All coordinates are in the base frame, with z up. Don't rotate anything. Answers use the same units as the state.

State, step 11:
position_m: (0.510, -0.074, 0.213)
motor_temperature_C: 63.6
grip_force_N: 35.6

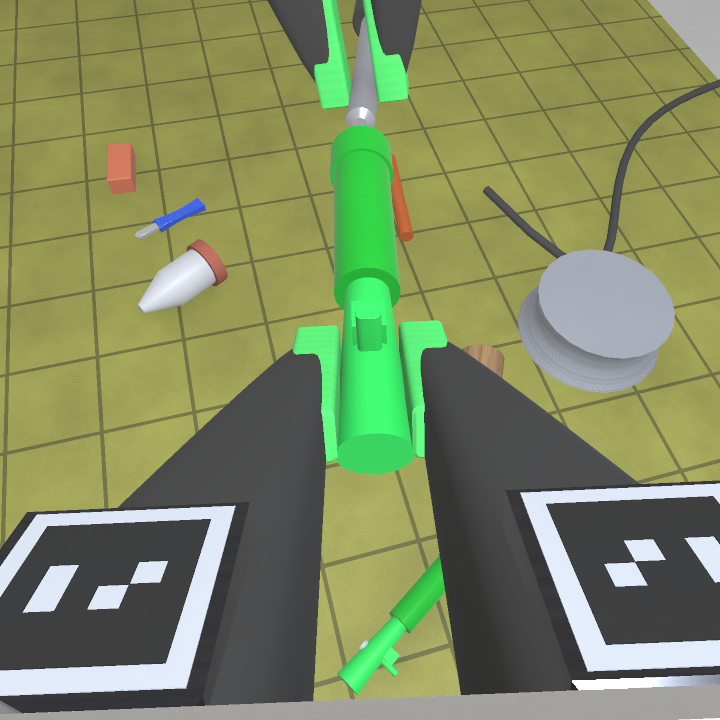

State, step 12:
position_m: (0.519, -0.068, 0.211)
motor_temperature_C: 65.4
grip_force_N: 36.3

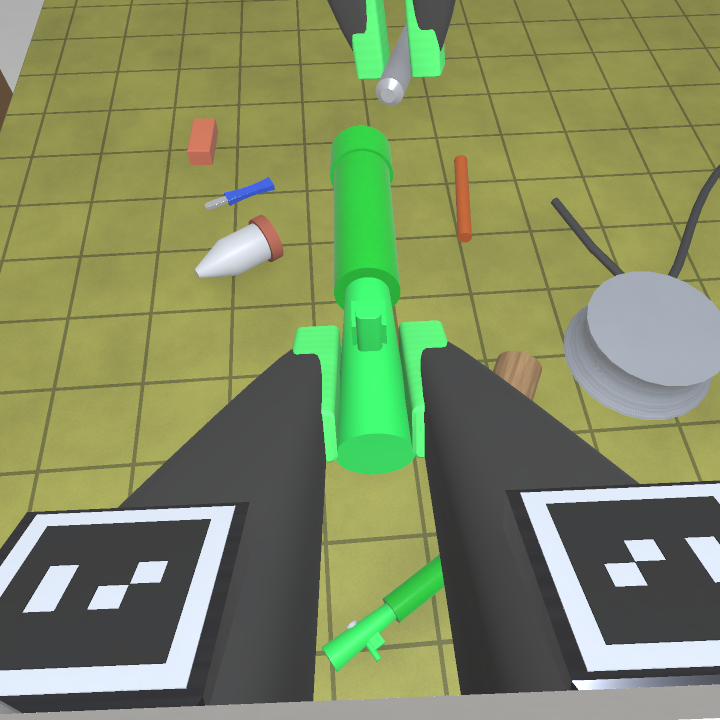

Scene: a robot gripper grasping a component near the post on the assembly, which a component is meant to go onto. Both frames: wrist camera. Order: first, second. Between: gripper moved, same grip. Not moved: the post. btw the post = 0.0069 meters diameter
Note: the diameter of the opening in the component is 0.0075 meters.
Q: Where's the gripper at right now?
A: (0.519, -0.068, 0.211)
